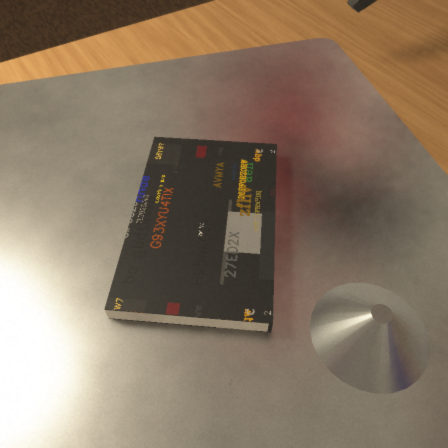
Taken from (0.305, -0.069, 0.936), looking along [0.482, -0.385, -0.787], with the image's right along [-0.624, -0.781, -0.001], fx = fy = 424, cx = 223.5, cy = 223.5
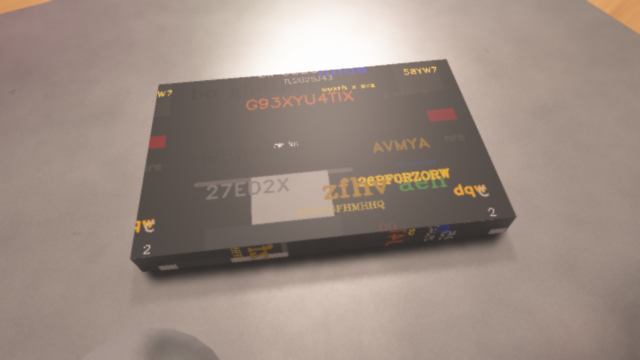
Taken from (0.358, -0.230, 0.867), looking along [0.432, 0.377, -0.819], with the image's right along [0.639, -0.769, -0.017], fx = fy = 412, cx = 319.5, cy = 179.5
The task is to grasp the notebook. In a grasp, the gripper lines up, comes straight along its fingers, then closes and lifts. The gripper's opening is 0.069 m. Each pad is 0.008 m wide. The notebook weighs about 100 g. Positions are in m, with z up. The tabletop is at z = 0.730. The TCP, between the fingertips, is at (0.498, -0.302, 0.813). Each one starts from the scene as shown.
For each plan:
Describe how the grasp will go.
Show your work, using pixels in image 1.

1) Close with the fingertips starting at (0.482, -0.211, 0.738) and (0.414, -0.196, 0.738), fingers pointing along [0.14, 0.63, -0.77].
Open fingertips: (225, 141) and (275, 210)
Their height above the table: 0.008 m
Way in: a finger hits the notebook at (275, 208).
Answer: A finger hits the notebook on the way in.

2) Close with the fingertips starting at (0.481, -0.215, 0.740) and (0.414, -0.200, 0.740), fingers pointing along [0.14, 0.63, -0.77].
Open fingertips: (230, 138) and (281, 206)
Their height above the table: 0.010 m
Way in: clear.
The fingers overlap it by 0.005 m from their tips.
They meet a corner or a slope.
That's too steep for friction to hold.
Answer: It slips out of the fingers as they lift.
